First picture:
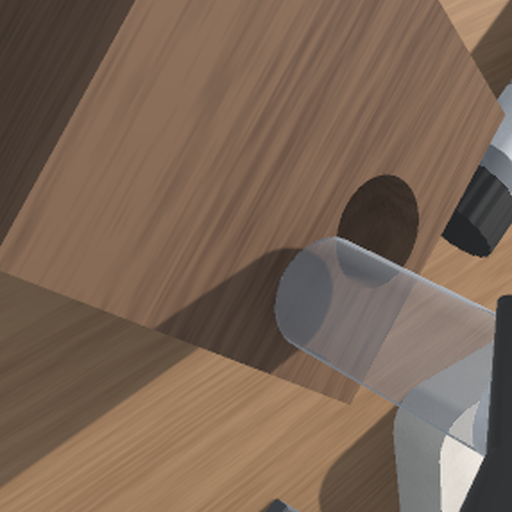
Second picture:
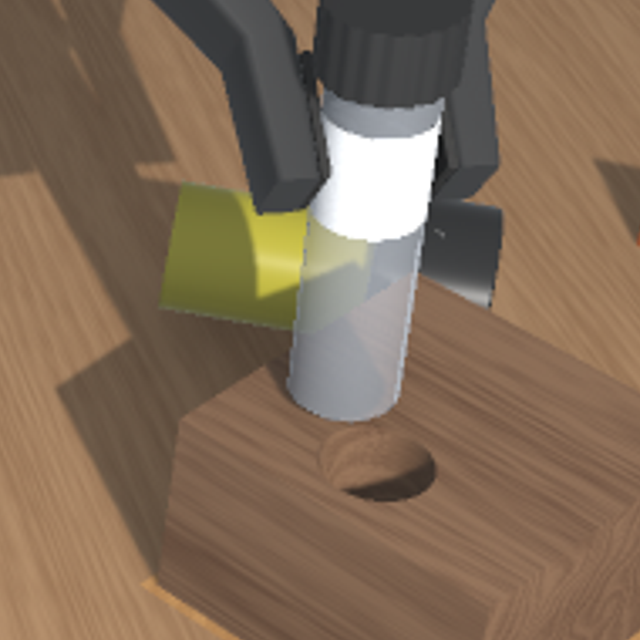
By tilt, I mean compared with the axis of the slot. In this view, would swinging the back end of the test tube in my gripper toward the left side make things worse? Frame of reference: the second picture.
Yes
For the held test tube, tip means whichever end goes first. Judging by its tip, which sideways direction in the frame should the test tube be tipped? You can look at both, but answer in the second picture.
Left
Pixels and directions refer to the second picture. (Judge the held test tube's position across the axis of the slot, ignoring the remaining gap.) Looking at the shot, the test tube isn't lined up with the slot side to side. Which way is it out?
Left
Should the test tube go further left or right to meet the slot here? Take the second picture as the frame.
right
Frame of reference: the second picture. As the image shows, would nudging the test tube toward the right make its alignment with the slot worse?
No
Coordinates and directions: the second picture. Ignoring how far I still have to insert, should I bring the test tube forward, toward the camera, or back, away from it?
I should bring it forward.
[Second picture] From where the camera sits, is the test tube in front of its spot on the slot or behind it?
behind
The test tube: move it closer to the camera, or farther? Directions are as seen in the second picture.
Closer
